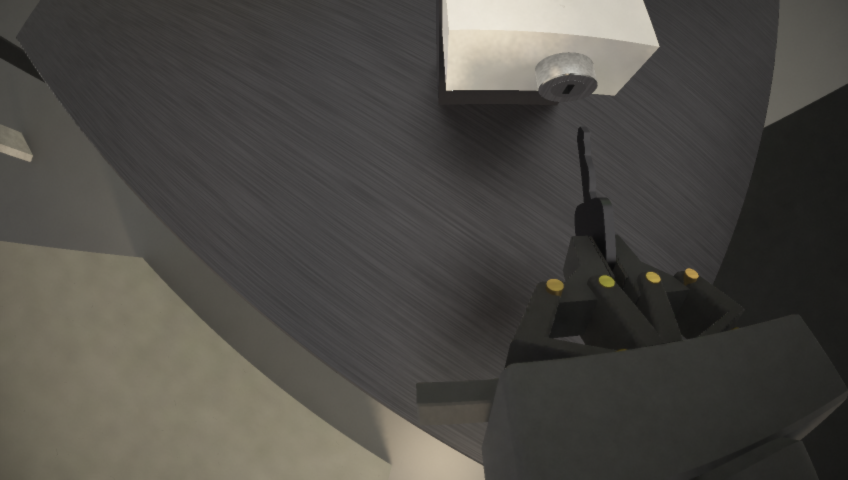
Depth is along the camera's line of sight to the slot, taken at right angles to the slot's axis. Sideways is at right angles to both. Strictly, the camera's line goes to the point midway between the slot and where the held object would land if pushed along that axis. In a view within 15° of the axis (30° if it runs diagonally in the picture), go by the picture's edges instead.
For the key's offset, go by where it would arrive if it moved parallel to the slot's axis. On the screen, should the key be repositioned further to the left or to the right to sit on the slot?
It should be repositioned further to the left.
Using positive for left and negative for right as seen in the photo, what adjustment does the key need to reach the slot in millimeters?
+2.6 mm
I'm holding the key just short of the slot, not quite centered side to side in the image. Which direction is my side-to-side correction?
Leftward.
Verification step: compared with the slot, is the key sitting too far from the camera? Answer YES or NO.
YES
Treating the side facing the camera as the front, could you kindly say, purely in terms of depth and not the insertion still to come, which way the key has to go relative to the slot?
Toward the front
